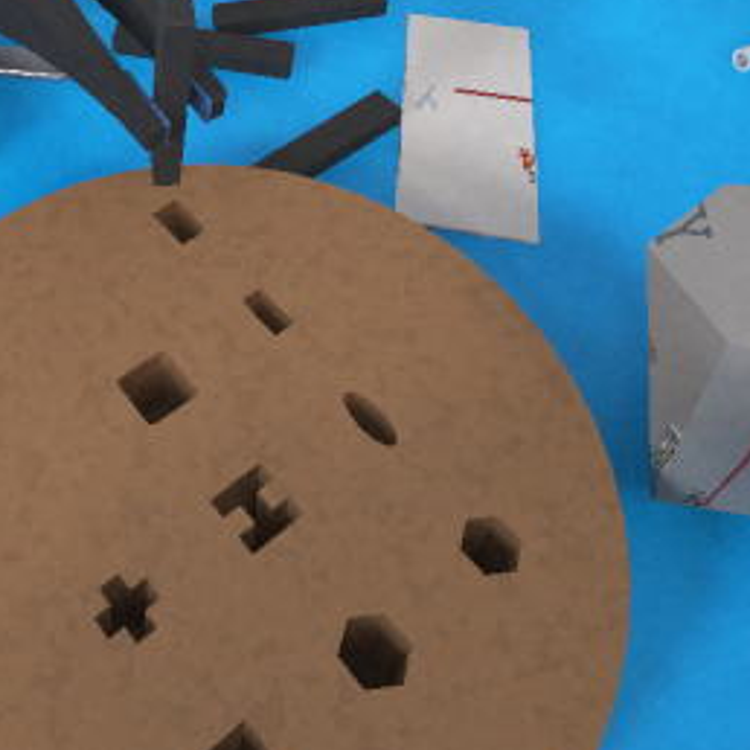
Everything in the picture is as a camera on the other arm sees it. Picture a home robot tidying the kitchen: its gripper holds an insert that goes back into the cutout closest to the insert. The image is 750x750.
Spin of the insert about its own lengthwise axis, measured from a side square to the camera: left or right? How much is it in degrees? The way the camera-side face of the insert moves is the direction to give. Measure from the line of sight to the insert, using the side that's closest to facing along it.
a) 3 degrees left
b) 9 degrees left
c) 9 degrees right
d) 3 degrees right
c
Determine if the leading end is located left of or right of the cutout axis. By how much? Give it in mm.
Left, 3.8 mm
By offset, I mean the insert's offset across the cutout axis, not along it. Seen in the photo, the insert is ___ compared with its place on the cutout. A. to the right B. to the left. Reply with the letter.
B
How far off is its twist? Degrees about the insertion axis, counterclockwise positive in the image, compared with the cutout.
-31
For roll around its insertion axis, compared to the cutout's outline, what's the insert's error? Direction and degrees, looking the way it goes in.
Clockwise 31°
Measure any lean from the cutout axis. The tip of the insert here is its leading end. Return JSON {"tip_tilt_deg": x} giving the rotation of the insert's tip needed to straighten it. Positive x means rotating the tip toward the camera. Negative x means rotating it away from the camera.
{"tip_tilt_deg": 5}
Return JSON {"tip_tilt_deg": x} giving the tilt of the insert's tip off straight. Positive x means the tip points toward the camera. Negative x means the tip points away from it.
{"tip_tilt_deg": -5}
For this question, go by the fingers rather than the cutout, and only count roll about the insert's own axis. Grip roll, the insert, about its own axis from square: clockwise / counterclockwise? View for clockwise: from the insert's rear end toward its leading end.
Clockwise
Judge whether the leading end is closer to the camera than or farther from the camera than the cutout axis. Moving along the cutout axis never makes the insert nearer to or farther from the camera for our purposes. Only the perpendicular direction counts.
Farther
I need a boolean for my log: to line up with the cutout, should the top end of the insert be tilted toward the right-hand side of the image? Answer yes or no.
no
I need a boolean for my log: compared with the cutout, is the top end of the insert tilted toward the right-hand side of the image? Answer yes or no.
yes
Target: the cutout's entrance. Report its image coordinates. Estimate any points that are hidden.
(179, 220)
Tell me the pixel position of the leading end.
(164, 168)
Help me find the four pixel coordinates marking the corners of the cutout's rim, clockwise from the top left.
(152, 212), (177, 197), (207, 228), (182, 243)
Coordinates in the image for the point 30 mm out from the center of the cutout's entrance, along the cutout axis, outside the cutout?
(181, 135)
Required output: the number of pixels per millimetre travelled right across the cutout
4.2
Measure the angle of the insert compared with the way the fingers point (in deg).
90 degrees
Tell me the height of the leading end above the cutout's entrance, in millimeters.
10.7 mm
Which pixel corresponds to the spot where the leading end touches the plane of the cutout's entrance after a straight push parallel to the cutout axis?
(164, 197)
